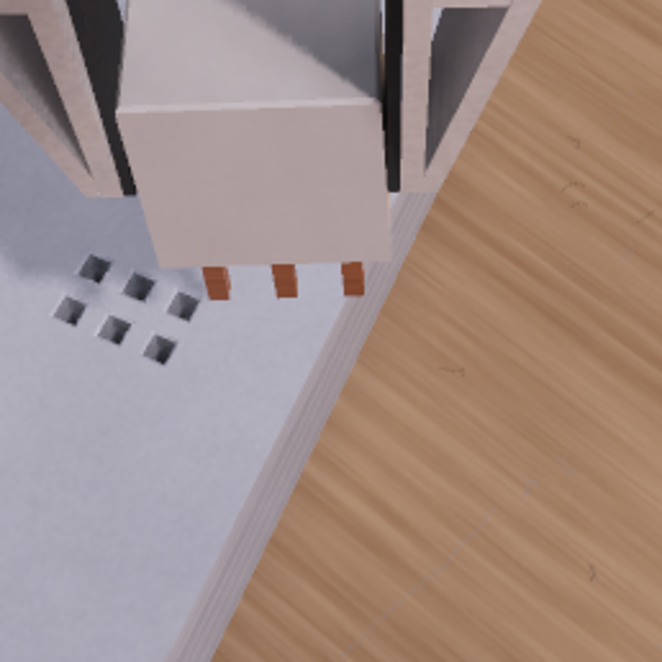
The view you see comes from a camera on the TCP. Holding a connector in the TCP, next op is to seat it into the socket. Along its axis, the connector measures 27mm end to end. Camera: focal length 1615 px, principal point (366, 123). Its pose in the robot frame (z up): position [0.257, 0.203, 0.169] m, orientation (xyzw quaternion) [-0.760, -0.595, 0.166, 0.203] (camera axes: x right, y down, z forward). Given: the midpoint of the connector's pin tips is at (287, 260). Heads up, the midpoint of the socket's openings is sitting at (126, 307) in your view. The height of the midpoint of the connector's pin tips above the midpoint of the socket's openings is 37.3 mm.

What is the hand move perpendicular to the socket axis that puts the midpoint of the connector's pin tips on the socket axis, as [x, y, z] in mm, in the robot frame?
[-16.7, -15.0, 0.0]
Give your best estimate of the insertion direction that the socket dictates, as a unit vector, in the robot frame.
[0.00, 0.00, -1.00]
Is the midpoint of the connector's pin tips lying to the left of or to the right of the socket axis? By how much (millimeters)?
14.5 mm right
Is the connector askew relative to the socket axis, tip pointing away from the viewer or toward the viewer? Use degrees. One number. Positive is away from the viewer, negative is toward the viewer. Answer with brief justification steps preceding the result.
Tip at (287, 260)
20 mm back along its center line: (261, 104)
If it were straight, that would be at (271, 128)
The difference has a component of 26.5 px away from the viewer
At about 13.06 px/mm, that's 26.5 / 13.06 = 2.0 mm
Its rear end leans asin(2.0 / 20) = 6° that way, so its tip points toward the viewer
Answer: -6
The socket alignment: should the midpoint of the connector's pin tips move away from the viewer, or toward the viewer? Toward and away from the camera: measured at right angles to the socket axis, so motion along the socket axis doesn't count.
Away
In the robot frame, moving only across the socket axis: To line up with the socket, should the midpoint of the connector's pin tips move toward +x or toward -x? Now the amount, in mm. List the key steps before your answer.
Move to the right ≈ -14.5 mm, along [-0.03, 1.00, 0.00]
Move away from the viewer ≈ 17.2 mm, along [-1.00, -0.03, 0.00]
x: -14.5 × -0.03 + 17.2 × -1.0 = -16.8 mm
Answer: 16.8 mm -x
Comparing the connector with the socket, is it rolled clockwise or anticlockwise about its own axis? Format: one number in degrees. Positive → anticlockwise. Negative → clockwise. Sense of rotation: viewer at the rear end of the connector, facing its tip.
25
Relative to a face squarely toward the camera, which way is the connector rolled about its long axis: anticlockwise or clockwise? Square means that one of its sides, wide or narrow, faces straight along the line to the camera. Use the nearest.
Clockwise
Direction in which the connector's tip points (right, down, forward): [0.05, 0.58, 0.81]
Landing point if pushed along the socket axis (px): (308, 427)
